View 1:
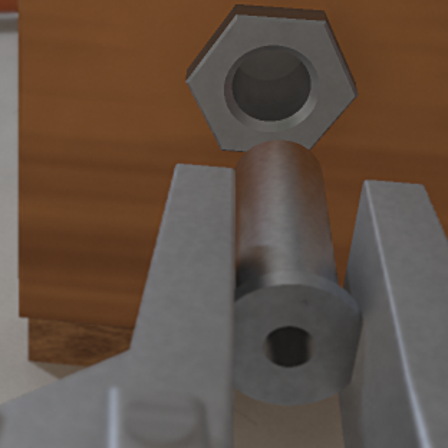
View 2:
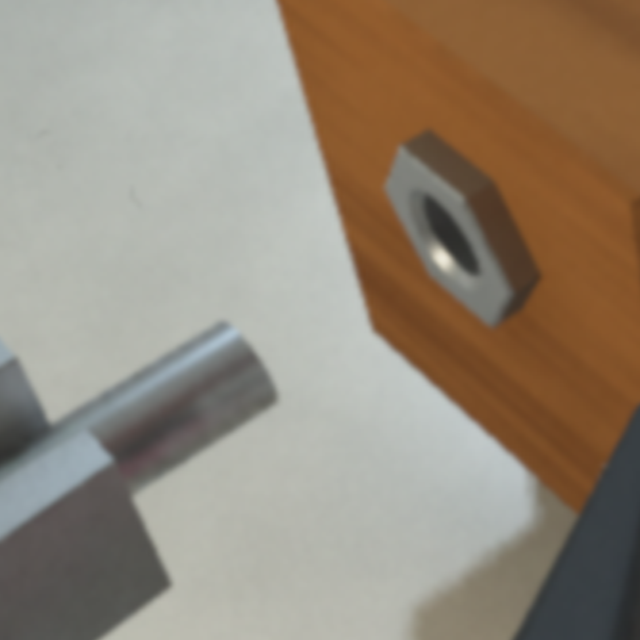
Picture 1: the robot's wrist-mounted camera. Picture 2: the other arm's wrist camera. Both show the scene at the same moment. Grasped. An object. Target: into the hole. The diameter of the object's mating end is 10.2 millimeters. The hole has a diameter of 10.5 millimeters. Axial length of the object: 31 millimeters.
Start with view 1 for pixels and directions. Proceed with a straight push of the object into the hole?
Yes. It's lined up and straight, so slide it straight in.
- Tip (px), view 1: x=277, y=179
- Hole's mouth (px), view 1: x=271, y=89
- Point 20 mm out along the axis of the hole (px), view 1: x=276, y=160
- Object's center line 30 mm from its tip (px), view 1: x=288, y=341
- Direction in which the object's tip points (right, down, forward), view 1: [0.12, -0.52, 0.85]
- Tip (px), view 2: x=248, y=362
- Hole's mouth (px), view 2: x=445, y=240
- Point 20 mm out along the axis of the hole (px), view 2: x=287, y=338
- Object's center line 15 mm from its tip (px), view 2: x=117, y=443
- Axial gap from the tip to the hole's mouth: 25 mm
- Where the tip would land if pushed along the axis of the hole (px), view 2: x=445, y=240
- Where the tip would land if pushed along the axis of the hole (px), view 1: x=271, y=89
